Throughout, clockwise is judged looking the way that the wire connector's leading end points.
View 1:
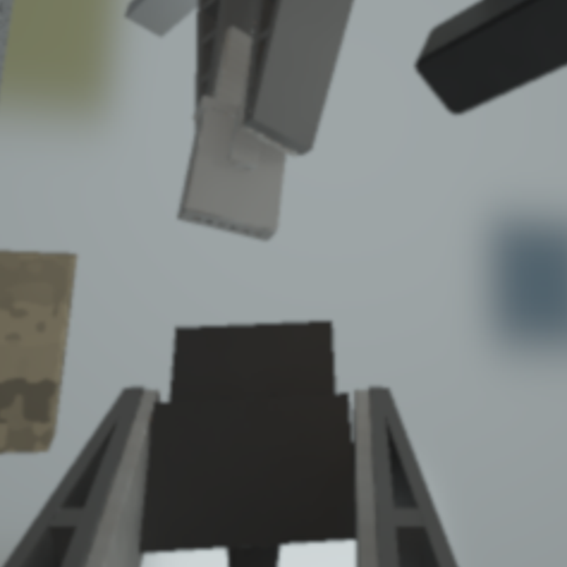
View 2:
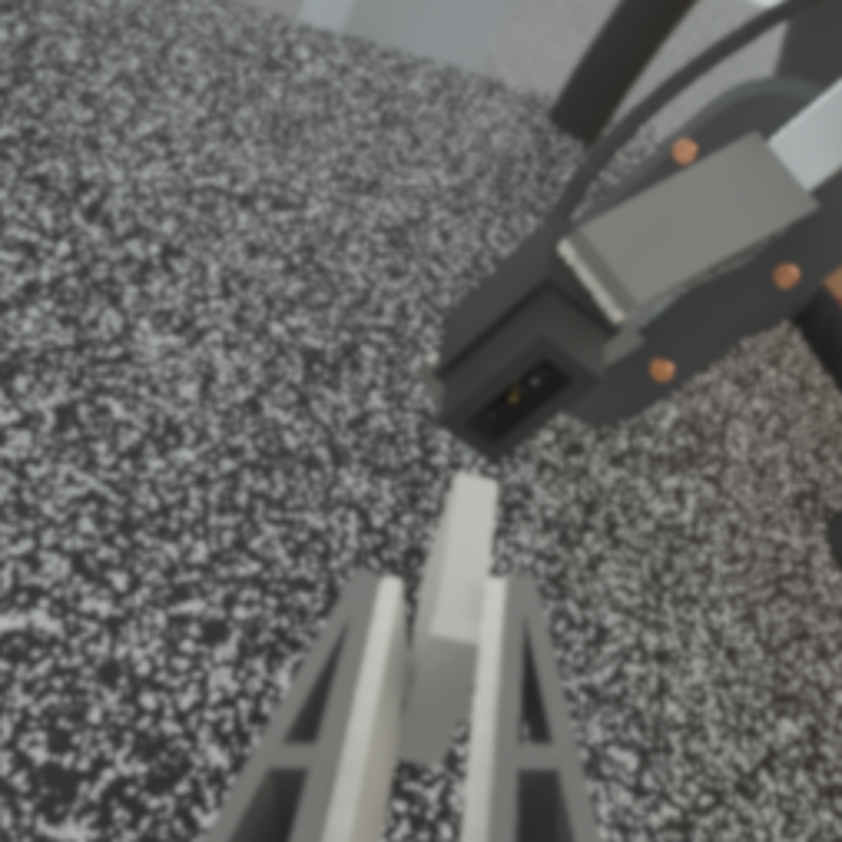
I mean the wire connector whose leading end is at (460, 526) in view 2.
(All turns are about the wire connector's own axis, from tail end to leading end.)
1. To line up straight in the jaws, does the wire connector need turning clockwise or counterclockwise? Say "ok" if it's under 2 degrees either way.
counterclockwise
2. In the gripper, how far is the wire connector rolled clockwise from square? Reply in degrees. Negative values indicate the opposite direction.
17
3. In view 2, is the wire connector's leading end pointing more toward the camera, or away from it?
away
